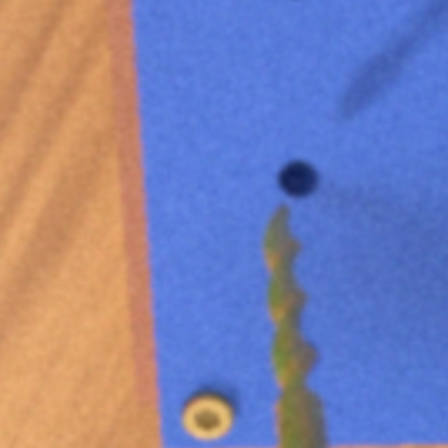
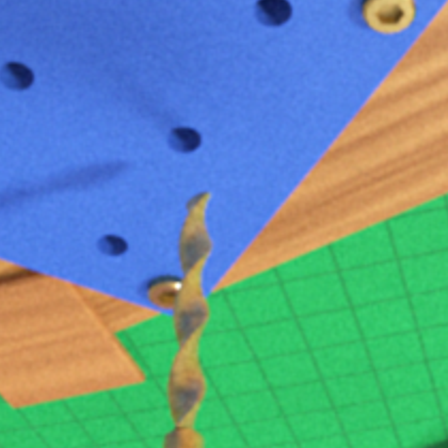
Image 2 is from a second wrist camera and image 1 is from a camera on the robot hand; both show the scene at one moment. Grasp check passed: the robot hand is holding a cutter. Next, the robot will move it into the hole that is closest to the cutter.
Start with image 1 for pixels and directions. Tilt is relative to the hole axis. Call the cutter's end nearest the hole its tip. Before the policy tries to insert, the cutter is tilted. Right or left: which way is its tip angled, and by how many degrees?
Left, 2 degrees
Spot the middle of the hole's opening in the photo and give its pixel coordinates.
(298, 179)
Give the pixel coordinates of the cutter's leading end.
(280, 220)
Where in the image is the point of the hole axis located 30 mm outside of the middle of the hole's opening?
(308, 323)
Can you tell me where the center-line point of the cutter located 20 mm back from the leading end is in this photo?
(290, 323)
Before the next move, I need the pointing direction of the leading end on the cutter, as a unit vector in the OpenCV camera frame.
[-0.05, -0.46, 0.88]
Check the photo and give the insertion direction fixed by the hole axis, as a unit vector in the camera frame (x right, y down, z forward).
[-0.03, -0.46, 0.89]
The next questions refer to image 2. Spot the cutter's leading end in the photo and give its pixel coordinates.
(197, 200)
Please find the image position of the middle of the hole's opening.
(184, 140)
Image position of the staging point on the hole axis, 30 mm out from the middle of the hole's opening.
(175, 338)
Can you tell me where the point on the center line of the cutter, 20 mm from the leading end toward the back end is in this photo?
(190, 336)
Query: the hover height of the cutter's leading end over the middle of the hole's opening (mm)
9
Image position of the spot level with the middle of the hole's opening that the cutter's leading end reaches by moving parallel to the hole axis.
(199, 145)
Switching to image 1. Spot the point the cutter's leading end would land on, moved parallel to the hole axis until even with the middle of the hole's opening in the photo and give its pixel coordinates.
(278, 181)
